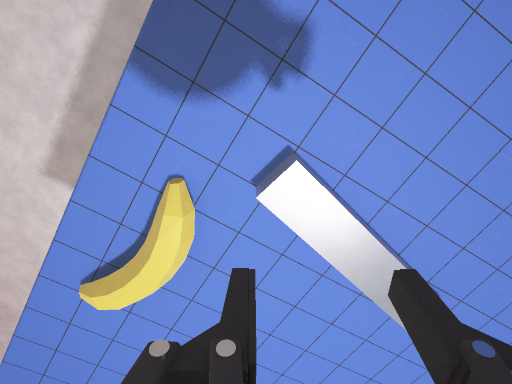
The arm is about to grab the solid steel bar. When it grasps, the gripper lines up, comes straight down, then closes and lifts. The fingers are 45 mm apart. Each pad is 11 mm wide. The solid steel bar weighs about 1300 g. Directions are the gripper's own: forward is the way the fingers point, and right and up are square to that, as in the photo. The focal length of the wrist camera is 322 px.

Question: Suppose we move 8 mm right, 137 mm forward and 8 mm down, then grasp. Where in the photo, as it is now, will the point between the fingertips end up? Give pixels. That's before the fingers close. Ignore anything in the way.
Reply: [294, 162]

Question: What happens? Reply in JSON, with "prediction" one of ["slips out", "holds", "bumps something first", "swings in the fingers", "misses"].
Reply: {"prediction": "slips out"}

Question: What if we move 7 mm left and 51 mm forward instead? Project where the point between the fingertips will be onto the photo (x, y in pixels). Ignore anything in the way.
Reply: [287, 209]

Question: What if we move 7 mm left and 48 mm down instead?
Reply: [291, 377]
